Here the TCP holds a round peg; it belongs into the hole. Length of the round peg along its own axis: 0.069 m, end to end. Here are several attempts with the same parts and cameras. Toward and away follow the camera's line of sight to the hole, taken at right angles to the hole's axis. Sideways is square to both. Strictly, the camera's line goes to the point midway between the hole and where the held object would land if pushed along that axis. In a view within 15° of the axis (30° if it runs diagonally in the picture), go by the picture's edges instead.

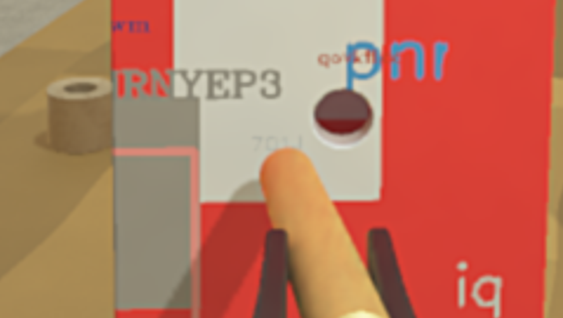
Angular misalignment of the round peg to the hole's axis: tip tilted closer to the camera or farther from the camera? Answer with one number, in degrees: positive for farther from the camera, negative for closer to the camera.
10.1
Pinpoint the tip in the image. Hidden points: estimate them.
(286, 174)
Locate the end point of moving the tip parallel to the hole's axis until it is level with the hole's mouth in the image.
(286, 152)
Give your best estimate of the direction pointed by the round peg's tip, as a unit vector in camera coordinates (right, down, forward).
[-0.17, 0.02, 0.99]

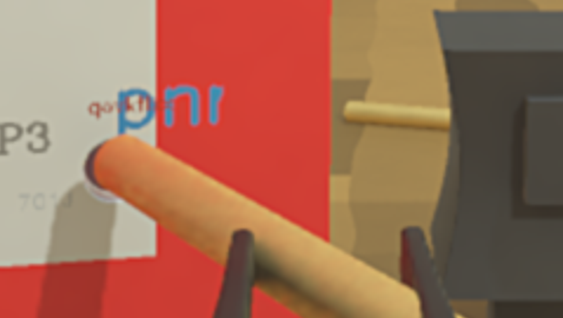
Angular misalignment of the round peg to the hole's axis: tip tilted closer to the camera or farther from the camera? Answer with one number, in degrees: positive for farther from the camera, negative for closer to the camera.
-3.0
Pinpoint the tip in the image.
(119, 162)
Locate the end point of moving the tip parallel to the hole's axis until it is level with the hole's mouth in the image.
(116, 146)
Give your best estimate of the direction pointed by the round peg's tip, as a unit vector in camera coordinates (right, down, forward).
[-0.56, -0.05, 0.83]

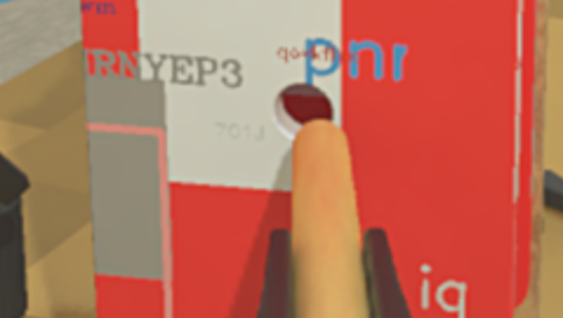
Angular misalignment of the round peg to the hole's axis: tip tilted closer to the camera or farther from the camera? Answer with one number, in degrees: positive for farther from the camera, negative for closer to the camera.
15.1
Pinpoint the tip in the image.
(319, 146)
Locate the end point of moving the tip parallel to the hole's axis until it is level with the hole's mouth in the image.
(328, 128)
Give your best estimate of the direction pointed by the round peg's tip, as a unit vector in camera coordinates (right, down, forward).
[-0.08, -0.06, 0.99]
